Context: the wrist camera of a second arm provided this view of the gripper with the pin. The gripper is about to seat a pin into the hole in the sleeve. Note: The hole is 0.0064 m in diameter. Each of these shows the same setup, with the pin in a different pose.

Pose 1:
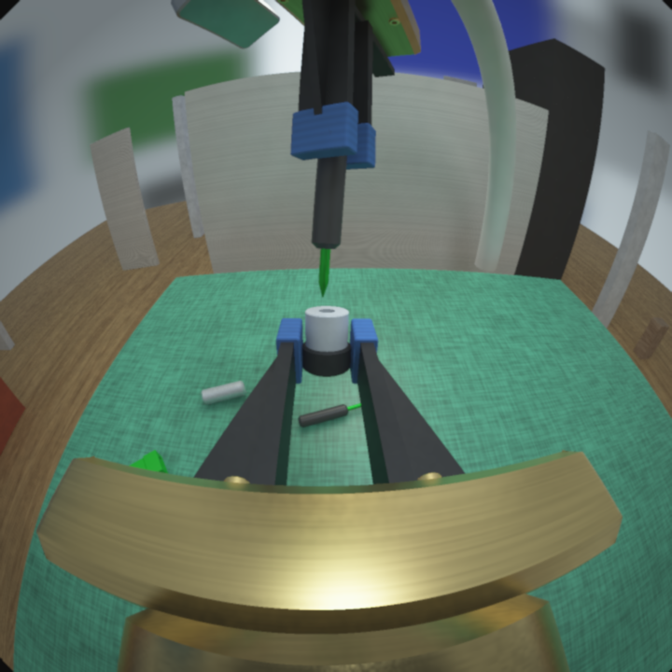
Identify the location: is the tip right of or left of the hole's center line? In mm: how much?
2 mm left
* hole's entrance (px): (327, 310)
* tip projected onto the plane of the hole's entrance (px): (322, 312)
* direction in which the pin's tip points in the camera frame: [-0.07, 0.95, 0.32]

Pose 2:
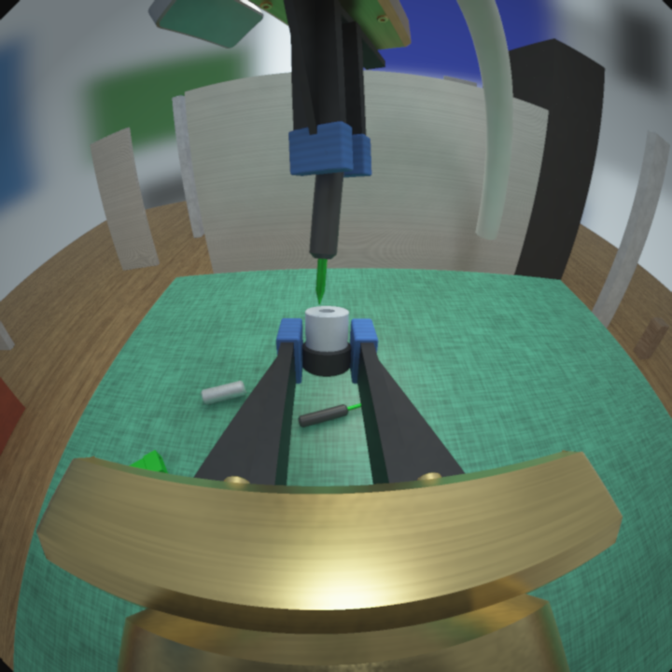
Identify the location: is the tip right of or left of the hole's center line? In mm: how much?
3 mm left
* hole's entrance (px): (327, 310)
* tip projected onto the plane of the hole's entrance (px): (319, 309)
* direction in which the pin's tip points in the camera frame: [-0.08, 0.95, 0.30]

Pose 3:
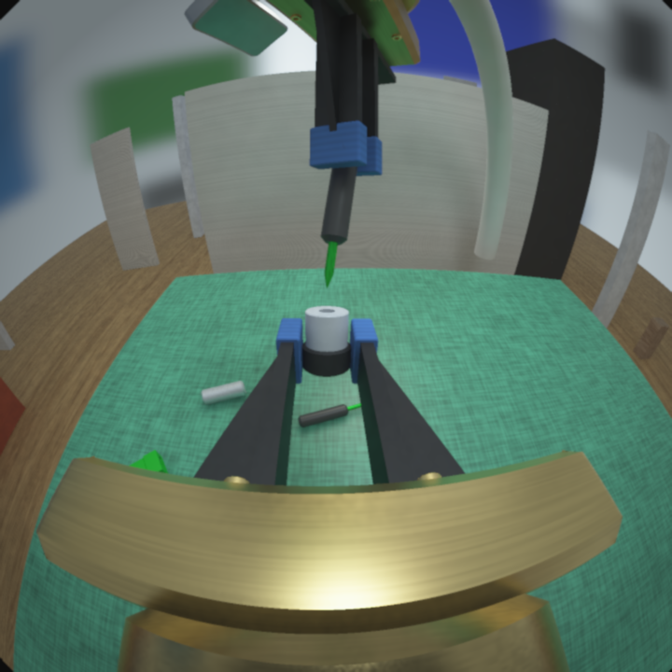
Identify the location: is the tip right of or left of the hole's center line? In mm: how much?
0 mm
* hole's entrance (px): (327, 310)
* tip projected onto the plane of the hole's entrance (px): (326, 309)
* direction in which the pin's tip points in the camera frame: [-0.13, 0.99, 0.08]

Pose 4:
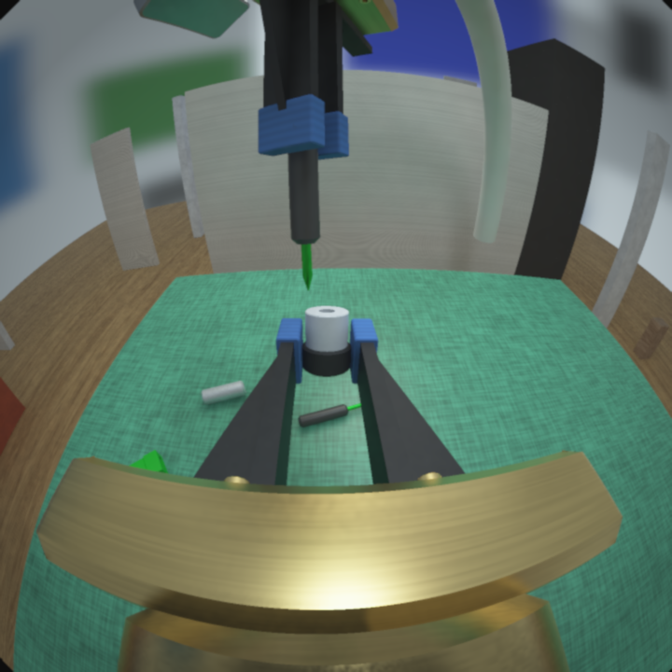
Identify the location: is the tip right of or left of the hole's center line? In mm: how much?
7 mm left
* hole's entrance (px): (327, 310)
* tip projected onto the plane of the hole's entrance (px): (308, 311)
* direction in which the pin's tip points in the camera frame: [0.02, 0.91, 0.42]

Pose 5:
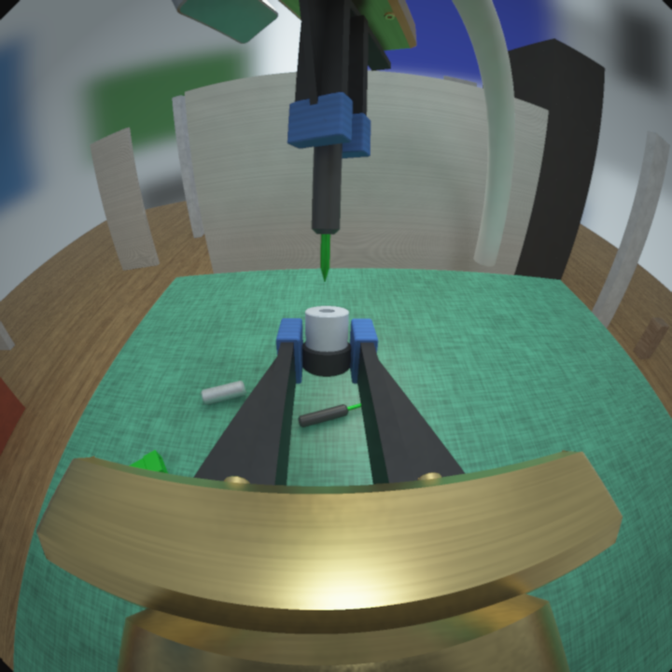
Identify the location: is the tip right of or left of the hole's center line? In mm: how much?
1 mm left
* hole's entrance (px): (327, 310)
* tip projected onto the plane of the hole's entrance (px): (324, 310)
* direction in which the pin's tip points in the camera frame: [-0.03, 0.94, 0.34]

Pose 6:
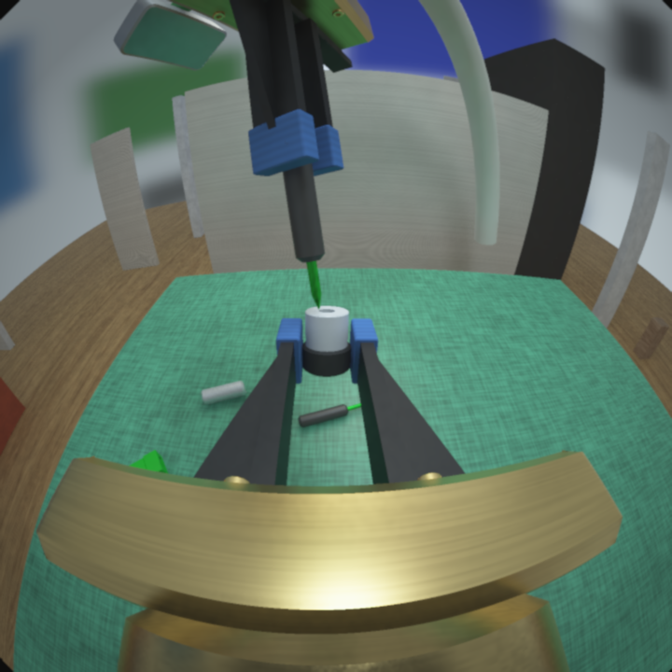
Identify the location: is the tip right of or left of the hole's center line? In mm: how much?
3 mm left
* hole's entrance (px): (327, 310)
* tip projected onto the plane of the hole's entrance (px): (318, 313)
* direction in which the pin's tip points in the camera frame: [0.14, 0.93, 0.35]

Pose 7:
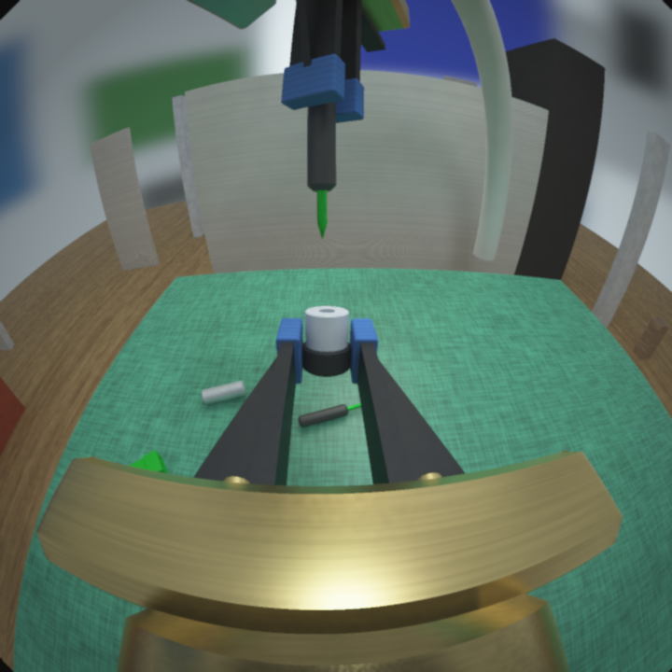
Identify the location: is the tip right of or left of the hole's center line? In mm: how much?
2 mm left
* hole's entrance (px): (327, 310)
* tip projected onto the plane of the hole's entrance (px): (321, 310)
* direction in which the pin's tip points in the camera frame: [0.01, 0.94, 0.34]

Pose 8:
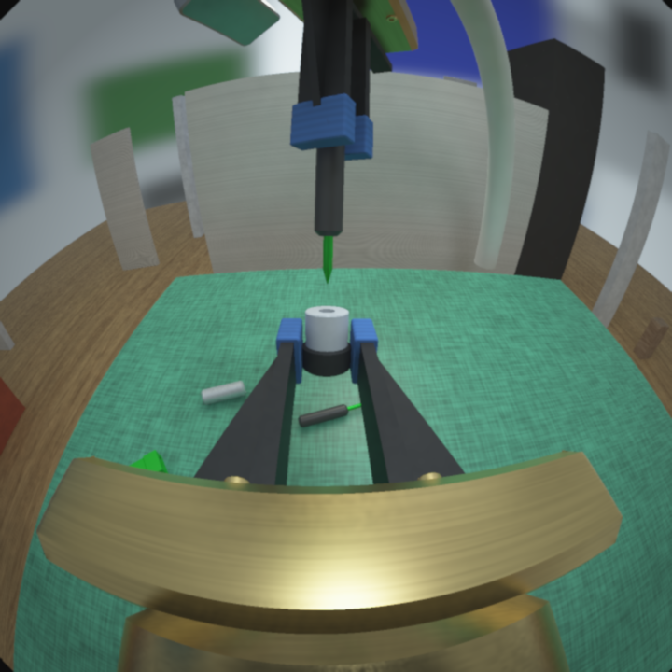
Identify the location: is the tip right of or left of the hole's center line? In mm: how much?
0 mm
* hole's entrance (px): (327, 310)
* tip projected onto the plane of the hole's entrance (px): (327, 310)
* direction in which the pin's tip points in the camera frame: [-0.03, 0.94, 0.33]
